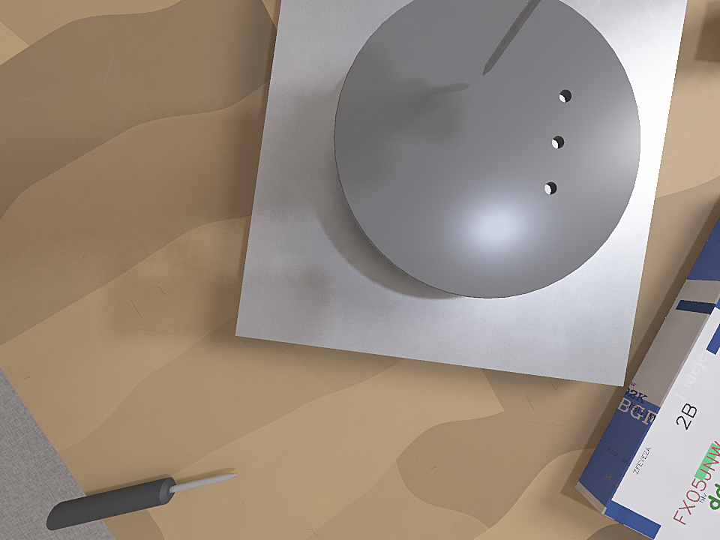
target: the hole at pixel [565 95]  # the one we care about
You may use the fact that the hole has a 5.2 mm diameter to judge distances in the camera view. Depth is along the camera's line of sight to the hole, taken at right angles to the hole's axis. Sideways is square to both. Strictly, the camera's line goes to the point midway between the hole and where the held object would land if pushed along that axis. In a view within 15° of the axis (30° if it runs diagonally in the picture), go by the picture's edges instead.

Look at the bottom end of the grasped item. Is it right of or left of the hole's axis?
Left
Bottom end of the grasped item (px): x=482, y=75
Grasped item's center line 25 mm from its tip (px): x=524, y=14
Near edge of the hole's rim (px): x=561, y=100
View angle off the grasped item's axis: 41°
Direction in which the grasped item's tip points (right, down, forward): [-0.04, -0.02, 1.00]
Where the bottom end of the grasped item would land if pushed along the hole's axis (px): x=476, y=84
